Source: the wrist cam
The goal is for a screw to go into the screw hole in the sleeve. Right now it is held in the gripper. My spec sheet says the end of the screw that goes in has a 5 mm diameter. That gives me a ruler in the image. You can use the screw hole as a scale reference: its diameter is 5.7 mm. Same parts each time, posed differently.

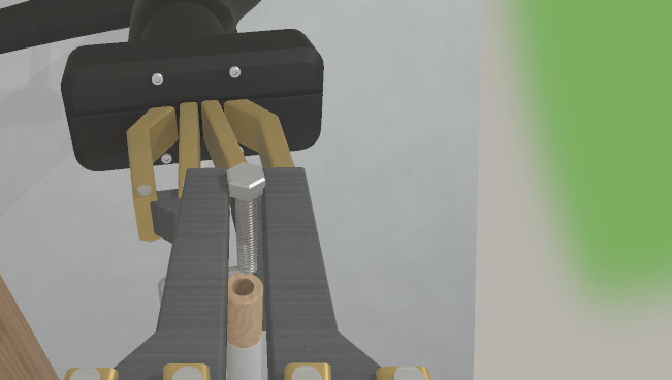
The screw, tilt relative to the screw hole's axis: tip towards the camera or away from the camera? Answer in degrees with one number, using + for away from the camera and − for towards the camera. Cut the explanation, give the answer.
0
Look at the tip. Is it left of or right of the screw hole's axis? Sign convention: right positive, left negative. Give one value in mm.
1.2
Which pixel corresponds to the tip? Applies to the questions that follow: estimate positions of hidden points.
(247,267)
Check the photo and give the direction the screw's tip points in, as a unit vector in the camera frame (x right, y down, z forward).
[0.02, 0.77, 0.64]

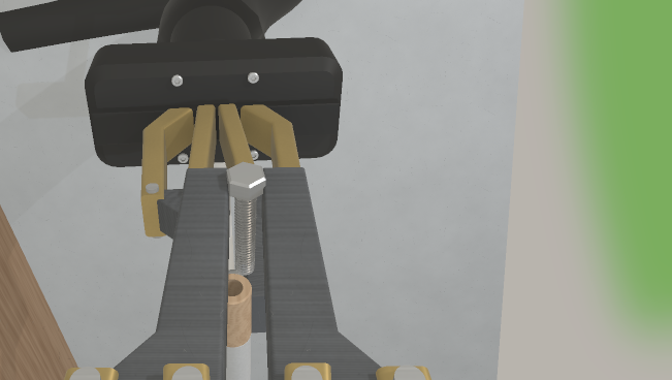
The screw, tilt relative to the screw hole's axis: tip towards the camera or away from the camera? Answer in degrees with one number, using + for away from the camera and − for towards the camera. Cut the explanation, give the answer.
0
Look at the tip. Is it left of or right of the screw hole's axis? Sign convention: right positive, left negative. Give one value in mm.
3.2
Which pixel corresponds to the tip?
(244,267)
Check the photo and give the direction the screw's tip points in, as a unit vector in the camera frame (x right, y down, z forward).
[-0.01, 0.77, 0.63]

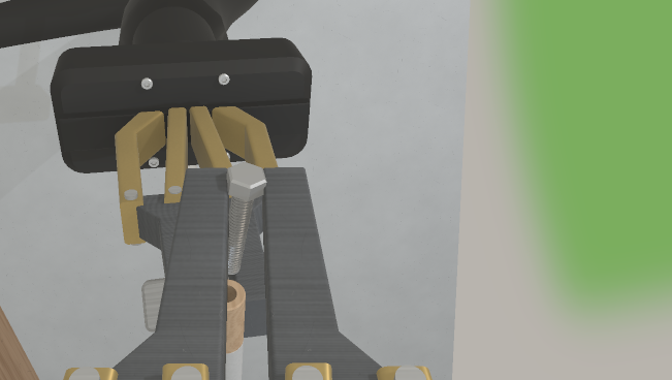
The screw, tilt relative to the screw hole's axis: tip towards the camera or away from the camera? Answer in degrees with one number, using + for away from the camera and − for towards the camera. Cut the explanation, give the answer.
0
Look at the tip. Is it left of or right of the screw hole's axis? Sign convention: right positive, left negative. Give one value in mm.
0.9
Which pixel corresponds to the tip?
(230,267)
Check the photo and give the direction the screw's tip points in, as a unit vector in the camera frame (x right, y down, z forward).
[-0.13, 0.77, 0.63]

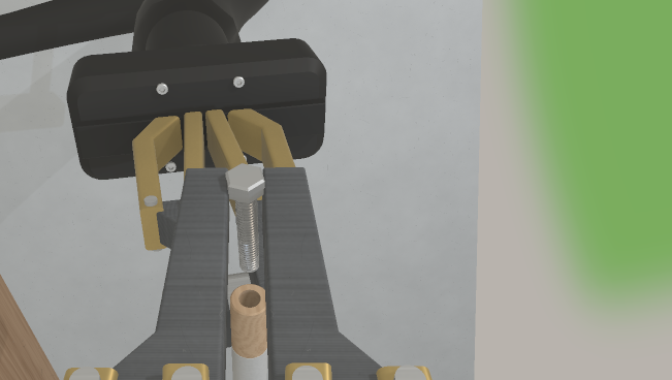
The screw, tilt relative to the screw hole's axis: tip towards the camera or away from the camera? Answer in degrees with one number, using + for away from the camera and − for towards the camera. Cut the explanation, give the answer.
3
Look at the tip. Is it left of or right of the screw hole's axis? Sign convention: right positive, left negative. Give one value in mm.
0.0
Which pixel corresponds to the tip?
(249,265)
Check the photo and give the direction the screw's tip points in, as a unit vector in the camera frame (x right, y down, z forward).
[0.04, 0.74, 0.67]

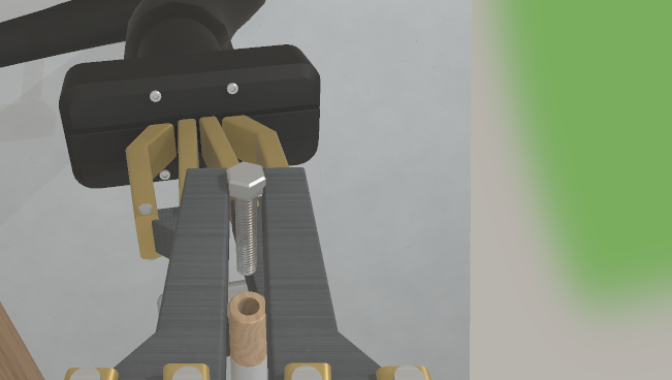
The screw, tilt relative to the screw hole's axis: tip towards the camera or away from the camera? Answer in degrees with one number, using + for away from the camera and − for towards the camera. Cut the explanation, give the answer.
0
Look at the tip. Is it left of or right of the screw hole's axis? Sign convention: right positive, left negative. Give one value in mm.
-0.4
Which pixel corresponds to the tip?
(246,268)
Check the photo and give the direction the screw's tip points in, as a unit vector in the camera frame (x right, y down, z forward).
[0.01, 0.78, 0.63]

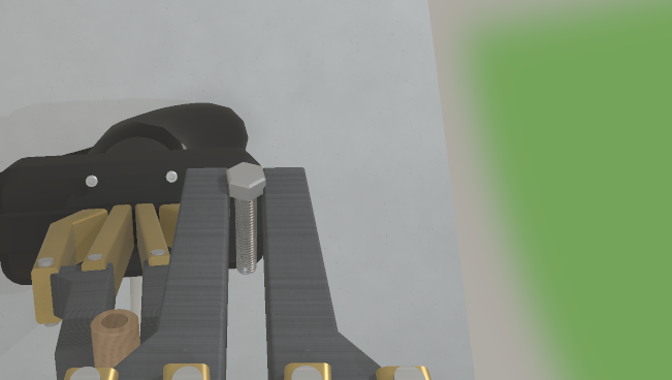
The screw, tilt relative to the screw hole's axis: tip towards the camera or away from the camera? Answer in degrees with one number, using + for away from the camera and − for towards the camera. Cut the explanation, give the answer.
20
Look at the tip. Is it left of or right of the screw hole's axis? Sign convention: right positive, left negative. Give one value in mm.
30.6
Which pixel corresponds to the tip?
(246,267)
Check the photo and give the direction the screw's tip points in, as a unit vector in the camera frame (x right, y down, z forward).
[0.01, 0.77, 0.64]

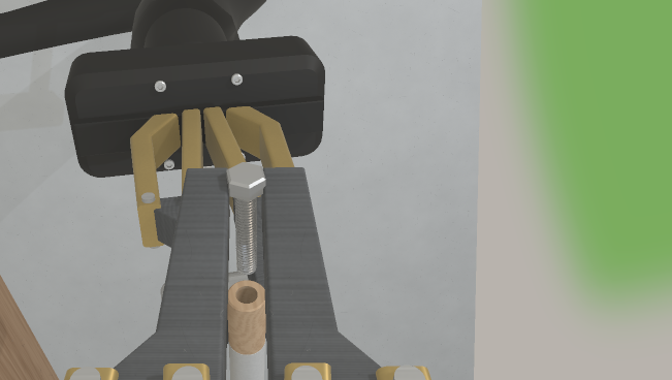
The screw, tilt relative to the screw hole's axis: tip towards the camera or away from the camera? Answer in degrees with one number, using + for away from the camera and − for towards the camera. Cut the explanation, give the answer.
0
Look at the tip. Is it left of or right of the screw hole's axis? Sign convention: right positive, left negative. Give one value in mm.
0.0
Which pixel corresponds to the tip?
(246,267)
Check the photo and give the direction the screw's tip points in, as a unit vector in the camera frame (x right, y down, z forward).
[0.01, 0.77, 0.64]

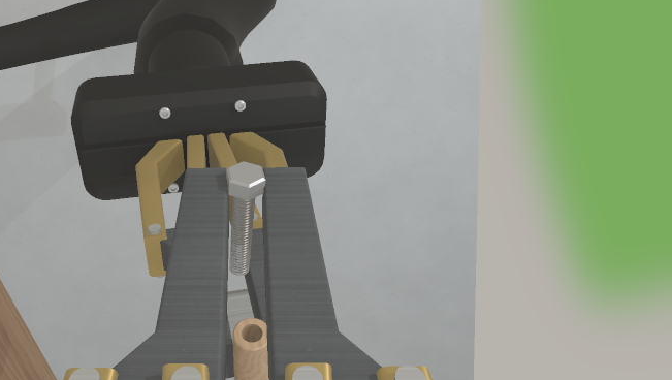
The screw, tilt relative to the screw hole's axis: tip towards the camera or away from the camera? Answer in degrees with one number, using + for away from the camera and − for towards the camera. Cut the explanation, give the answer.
-1
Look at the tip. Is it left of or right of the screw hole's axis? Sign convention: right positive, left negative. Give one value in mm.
-3.1
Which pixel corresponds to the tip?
(239,268)
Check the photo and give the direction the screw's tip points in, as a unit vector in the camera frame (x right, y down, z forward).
[-0.05, 0.78, 0.62]
